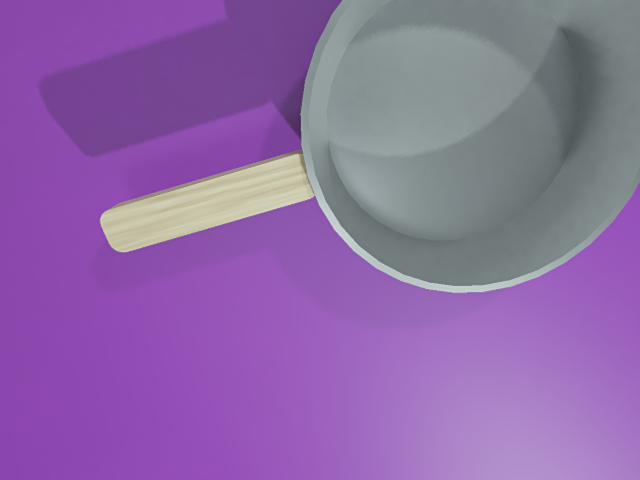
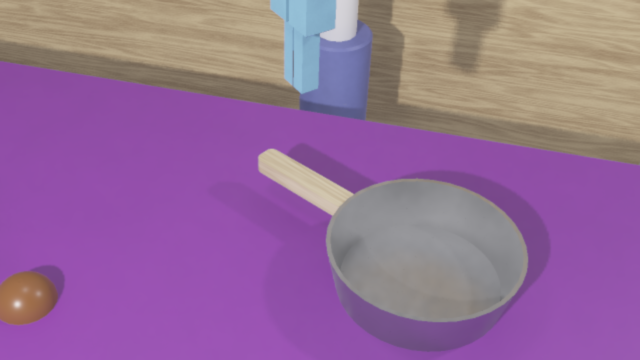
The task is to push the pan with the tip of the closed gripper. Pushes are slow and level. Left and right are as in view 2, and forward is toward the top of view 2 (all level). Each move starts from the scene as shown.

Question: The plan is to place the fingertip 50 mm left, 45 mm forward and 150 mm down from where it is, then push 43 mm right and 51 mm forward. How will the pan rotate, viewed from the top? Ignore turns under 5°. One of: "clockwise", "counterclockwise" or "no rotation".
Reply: clockwise

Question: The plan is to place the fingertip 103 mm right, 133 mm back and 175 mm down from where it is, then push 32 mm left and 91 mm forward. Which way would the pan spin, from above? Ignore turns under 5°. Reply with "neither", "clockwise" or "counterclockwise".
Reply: clockwise

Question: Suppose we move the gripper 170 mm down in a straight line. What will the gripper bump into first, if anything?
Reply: Nothing

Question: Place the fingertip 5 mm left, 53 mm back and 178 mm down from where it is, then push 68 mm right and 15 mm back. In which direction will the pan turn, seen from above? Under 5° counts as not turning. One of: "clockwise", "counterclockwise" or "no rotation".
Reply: counterclockwise

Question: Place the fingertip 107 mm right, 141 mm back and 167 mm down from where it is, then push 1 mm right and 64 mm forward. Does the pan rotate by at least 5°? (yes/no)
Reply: no

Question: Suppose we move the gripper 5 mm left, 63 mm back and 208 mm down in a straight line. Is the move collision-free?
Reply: No

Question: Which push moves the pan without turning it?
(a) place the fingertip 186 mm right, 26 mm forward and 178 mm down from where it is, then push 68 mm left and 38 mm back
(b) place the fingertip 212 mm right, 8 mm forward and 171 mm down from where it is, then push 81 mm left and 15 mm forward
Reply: (a)

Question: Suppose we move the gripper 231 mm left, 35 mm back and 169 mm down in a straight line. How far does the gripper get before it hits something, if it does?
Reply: About 273 mm

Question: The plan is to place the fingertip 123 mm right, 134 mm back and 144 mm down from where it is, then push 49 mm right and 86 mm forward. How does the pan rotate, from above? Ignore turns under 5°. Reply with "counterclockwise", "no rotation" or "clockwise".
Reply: counterclockwise

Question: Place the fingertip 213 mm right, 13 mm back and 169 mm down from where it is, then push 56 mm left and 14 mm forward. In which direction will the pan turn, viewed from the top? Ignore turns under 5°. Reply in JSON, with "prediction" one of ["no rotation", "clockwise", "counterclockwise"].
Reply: {"prediction": "counterclockwise"}
